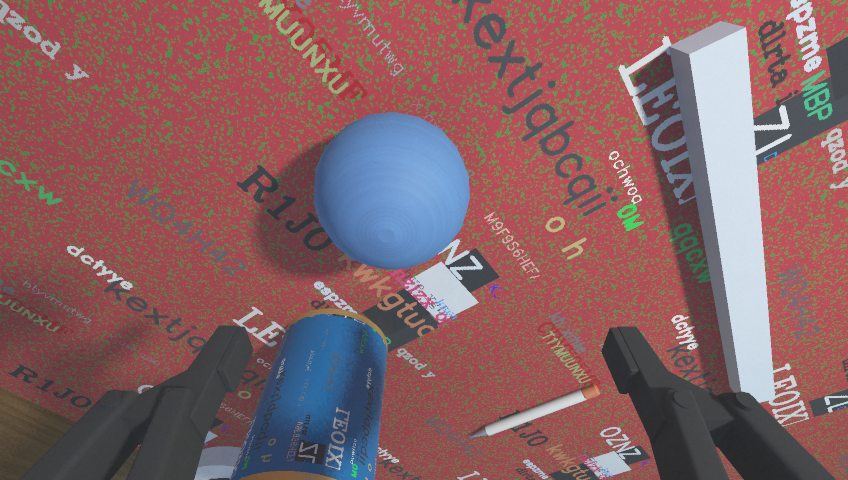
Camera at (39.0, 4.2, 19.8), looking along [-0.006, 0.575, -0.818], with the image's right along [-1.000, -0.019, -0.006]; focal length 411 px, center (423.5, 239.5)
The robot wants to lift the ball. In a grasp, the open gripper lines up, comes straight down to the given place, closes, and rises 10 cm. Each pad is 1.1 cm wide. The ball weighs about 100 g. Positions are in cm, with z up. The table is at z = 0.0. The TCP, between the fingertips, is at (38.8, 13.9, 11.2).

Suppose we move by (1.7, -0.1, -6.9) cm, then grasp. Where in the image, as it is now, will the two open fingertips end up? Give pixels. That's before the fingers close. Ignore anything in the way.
(265, 214) and (511, 214)

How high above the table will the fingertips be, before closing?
4.3 cm

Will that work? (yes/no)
yes

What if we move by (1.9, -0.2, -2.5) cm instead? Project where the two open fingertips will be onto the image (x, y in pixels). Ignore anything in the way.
(221, 278) and (528, 278)
